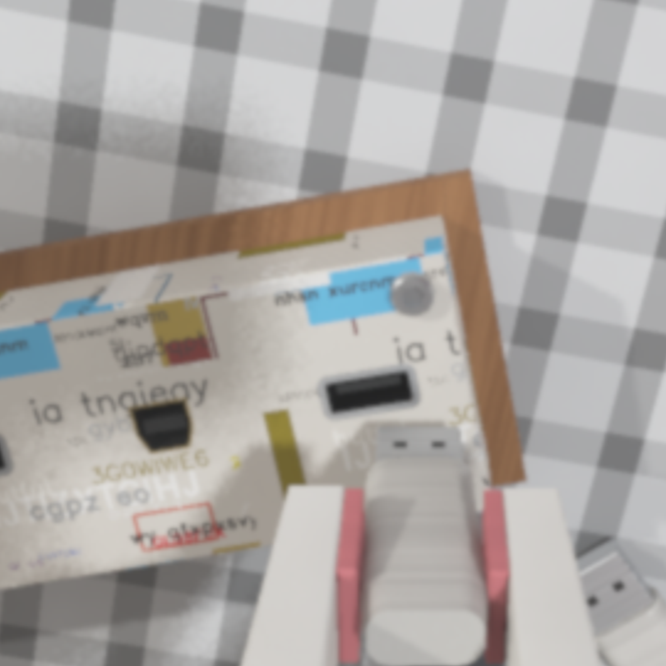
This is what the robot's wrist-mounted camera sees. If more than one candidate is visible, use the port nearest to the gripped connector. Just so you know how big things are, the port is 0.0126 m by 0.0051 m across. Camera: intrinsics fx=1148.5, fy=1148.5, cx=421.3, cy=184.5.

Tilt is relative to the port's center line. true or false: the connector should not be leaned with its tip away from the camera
true
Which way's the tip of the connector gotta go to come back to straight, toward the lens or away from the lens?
Toward
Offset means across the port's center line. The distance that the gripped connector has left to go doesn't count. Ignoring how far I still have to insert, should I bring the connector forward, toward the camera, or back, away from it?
I should bring it forward.
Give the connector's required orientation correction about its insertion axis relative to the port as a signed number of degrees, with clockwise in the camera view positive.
-11.0°
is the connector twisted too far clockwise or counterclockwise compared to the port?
clockwise
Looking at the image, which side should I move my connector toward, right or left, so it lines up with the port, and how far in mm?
Left, 8 mm
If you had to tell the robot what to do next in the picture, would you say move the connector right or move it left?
I'd say move it left.
